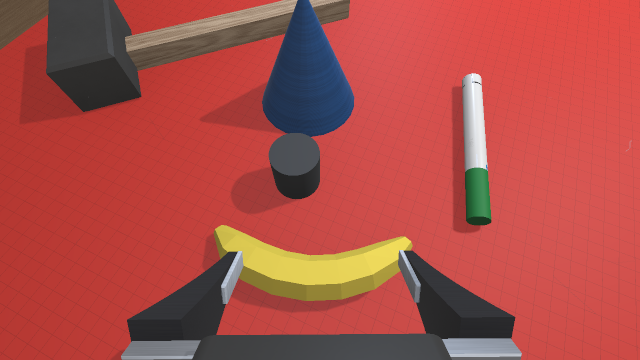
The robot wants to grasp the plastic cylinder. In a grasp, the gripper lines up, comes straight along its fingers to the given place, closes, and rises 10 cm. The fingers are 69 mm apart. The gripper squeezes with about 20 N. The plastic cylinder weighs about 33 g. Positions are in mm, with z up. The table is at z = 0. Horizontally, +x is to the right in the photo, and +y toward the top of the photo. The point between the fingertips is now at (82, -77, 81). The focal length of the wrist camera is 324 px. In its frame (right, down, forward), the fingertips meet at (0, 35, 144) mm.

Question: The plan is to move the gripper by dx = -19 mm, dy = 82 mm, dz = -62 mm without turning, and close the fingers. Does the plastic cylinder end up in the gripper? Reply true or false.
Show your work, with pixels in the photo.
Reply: Open fingertips: (247, 170) and (341, 169)
Their height above the table: 20 mm
Way in: clear.
The fingers overlap it by 22 mm from their tips.
Width at the pads: 34 mm
Once gripped, the pads press on it about 5° from head-on.
Weight: about 33 g
Center of mass: (296, 167)
The pads can hold that.
Answer: true

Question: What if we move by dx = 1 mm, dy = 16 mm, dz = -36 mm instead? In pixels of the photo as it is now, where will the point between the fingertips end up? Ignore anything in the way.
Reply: (323, 246)

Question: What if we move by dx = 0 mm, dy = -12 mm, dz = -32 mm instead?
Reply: (320, 299)

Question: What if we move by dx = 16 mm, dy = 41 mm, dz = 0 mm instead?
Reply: (351, 178)

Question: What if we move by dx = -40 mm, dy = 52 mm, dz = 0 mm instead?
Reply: (244, 159)

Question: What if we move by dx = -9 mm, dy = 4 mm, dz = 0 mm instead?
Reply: (300, 249)

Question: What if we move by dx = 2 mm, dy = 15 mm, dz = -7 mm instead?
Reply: (325, 231)

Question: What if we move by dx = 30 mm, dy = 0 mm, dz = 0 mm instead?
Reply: (388, 257)

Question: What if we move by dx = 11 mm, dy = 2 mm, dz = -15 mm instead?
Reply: (343, 262)
